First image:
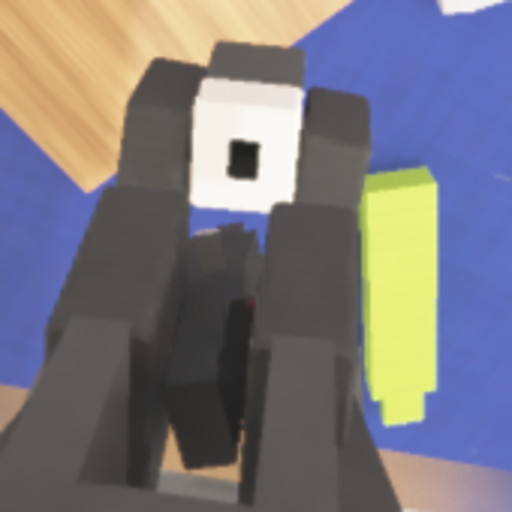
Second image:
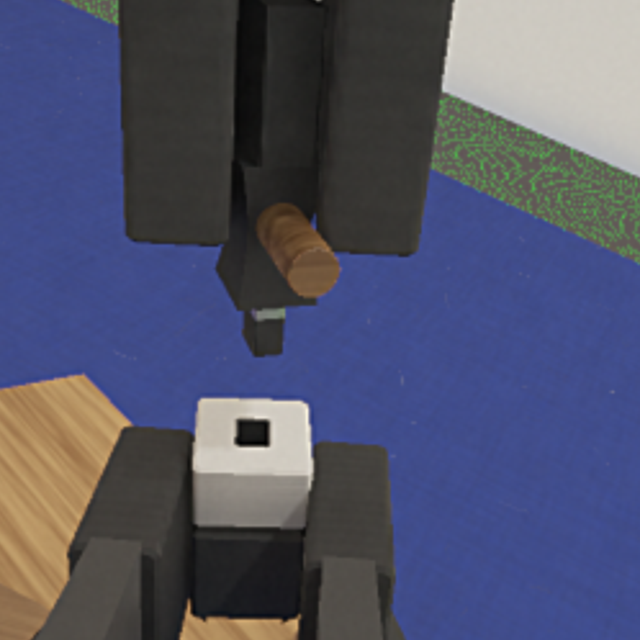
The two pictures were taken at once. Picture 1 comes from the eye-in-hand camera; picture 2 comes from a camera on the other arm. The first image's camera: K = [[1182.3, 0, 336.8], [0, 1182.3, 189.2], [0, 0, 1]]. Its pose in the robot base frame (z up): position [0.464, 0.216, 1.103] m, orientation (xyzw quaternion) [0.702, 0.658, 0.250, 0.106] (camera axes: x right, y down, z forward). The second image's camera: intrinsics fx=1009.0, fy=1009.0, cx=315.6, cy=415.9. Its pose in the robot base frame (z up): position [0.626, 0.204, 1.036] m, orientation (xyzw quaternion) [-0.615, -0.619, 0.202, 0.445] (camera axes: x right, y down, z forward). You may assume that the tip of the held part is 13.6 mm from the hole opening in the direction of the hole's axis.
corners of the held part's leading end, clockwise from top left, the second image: [241, 335], [270, 333], [283, 355], [253, 358]
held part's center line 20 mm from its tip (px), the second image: [272, 156]
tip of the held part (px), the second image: [262, 345]
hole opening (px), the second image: [253, 432]
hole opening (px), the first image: [243, 160]
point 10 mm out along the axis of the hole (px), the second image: [257, 356]
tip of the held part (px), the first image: [234, 240]
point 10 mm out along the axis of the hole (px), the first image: [236, 197]

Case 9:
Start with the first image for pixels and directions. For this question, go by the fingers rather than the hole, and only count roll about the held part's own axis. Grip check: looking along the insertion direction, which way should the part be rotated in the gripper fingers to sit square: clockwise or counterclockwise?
Clockwise

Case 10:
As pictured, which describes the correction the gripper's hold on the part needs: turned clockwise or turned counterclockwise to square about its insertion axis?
It needs to be turned clockwise.

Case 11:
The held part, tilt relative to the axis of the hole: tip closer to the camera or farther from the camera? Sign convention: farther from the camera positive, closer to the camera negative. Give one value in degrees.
0

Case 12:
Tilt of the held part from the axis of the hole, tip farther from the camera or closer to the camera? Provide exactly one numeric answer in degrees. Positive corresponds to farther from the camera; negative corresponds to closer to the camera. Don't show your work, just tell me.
0

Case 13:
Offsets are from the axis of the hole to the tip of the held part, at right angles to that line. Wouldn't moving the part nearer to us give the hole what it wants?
Yes
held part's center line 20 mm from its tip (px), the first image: [216, 337]
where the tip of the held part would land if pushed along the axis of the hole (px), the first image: [244, 187]
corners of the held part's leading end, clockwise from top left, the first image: [217, 224], [243, 220], [251, 255], [225, 259]
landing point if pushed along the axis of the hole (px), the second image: [256, 452]

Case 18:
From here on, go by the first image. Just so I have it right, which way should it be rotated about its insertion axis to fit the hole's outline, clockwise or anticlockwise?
Clockwise

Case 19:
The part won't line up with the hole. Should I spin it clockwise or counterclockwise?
Spin it 15° clockwise.

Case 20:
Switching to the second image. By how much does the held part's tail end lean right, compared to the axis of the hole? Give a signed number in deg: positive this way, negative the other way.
0
